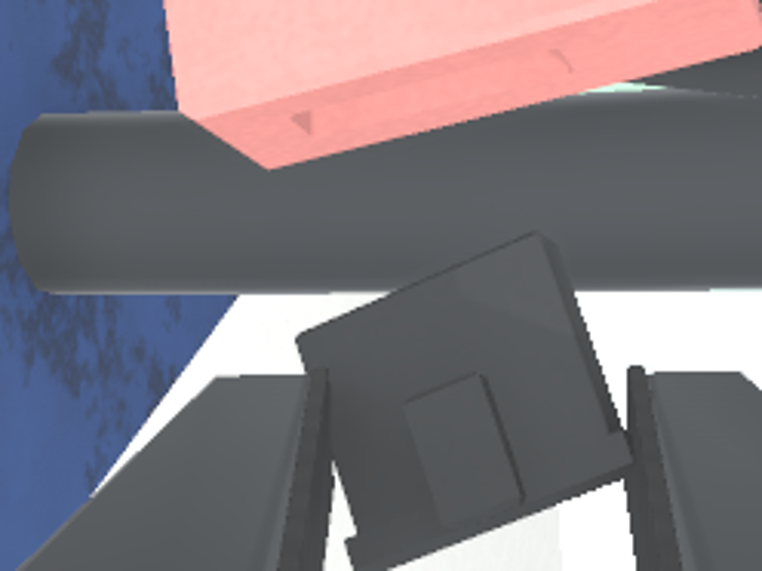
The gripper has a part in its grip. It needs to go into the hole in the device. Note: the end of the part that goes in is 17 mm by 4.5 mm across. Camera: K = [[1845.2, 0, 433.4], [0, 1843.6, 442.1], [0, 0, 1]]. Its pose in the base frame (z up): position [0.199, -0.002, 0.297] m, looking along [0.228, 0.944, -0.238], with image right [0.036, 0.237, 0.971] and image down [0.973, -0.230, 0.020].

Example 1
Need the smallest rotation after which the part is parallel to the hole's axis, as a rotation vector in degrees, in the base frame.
[3, 9, 0]

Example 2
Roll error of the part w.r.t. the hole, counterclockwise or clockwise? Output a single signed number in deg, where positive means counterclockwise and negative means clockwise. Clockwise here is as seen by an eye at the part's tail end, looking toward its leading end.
3

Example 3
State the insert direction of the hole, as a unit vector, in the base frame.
[-0.92, 0.34, -0.20]

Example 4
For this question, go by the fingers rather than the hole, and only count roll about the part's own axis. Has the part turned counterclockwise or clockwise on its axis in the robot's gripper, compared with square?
Counterclockwise

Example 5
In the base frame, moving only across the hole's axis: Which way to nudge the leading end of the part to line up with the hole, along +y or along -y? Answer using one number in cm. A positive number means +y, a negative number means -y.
-0.09

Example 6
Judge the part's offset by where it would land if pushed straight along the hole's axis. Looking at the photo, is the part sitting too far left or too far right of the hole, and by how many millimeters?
Too far left, 2.3 mm

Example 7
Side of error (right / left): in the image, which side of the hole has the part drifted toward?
Left

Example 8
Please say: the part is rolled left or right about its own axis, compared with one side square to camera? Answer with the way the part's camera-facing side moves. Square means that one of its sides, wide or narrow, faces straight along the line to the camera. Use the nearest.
Left

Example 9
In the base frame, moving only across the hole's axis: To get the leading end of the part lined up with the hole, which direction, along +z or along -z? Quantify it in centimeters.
+z, 0.25 cm

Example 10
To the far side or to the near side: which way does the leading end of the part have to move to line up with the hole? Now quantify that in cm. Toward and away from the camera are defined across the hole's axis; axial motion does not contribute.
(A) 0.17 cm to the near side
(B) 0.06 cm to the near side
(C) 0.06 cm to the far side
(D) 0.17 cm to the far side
A

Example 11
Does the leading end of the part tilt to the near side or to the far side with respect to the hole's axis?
Far side
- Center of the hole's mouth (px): [430, 94]
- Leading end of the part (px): [424, 288]
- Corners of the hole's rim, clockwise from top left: [286, 116], [557, 47], [575, 72], [314, 138]
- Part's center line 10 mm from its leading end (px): [475, 438]
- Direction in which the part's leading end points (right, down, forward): [-0.31, -0.93, 0.20]
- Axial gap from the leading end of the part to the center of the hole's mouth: 1.17 cm
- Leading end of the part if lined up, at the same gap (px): [459, 276]
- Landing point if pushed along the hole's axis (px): [396, 109]
